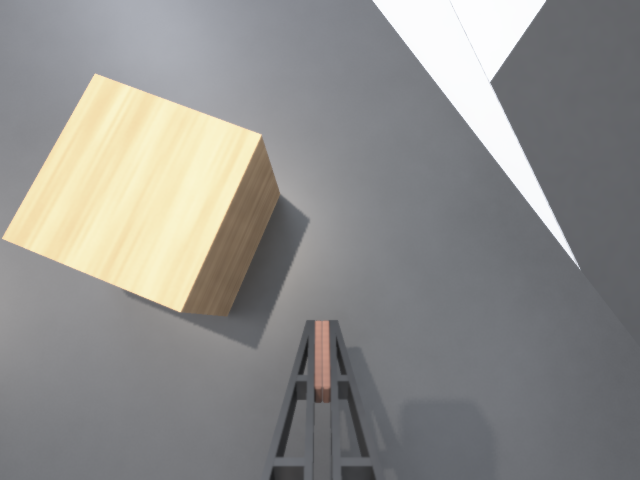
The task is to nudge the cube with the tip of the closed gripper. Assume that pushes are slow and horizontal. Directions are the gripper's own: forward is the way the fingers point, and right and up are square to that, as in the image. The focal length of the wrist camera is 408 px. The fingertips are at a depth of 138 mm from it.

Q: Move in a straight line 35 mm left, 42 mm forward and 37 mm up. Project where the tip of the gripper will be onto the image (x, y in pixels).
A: (225, 172)

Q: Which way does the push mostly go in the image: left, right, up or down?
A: up

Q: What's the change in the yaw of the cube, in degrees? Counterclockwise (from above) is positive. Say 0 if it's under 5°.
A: 14

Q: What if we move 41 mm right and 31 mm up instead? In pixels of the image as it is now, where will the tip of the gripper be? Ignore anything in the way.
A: (461, 256)

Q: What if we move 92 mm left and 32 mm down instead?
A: (84, 384)

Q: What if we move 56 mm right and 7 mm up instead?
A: (492, 312)

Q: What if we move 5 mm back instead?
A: (322, 339)

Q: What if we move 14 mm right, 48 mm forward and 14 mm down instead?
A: (353, 267)

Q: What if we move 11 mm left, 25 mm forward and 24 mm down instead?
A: (297, 320)
